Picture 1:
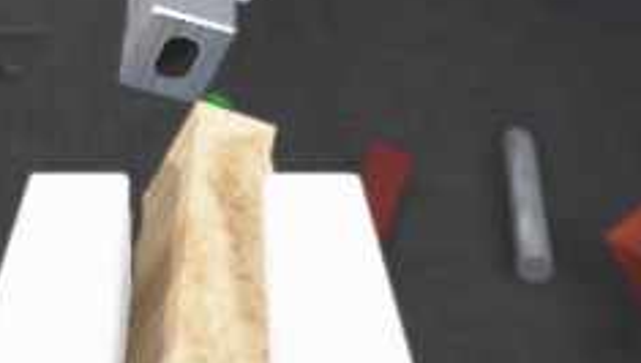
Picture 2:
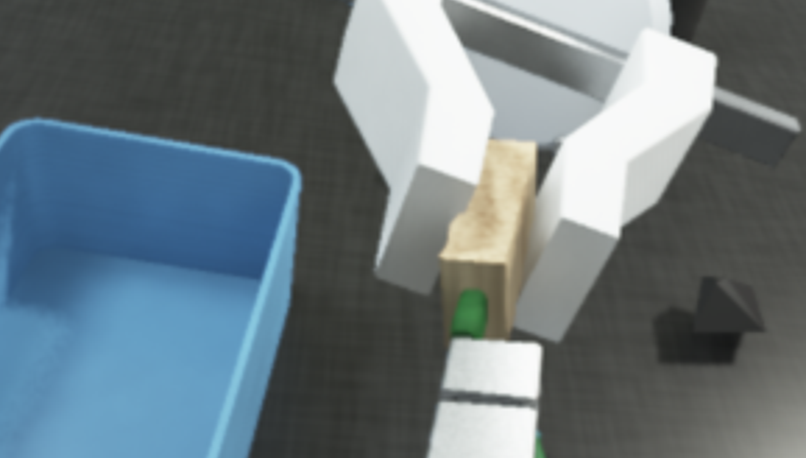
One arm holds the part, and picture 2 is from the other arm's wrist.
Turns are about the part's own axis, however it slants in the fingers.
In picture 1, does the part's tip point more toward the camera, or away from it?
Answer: away
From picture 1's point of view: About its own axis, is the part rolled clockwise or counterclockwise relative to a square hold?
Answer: clockwise
